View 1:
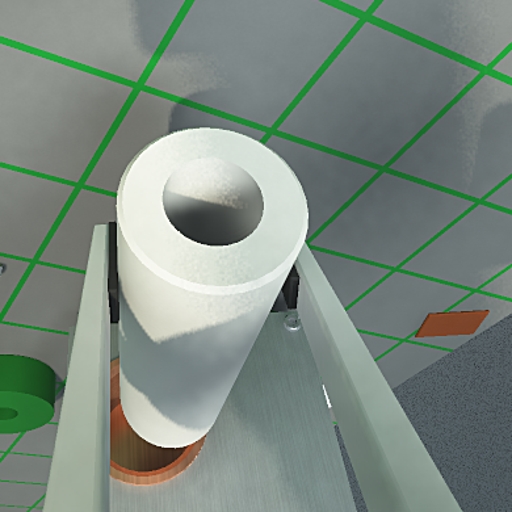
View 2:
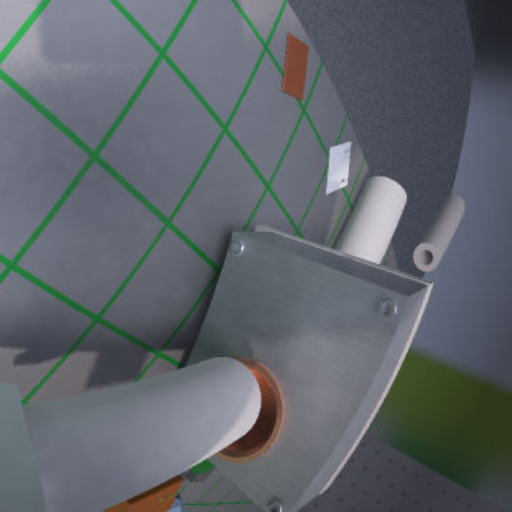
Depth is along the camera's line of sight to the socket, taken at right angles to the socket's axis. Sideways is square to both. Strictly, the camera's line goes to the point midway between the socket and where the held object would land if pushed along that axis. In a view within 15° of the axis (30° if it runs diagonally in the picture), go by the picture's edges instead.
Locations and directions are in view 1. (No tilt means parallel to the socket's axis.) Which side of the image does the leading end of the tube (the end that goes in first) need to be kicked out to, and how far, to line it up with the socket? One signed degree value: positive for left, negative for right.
-3°
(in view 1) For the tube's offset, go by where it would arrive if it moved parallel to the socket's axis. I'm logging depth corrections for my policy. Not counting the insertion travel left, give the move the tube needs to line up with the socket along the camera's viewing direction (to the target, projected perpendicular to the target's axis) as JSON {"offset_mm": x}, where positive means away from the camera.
{"offset_mm": -0.7}
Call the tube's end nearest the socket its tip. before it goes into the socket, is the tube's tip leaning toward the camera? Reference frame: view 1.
no
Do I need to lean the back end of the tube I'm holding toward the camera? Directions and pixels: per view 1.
No.
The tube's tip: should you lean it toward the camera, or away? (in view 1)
toward
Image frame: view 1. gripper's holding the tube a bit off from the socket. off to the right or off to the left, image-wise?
to the right
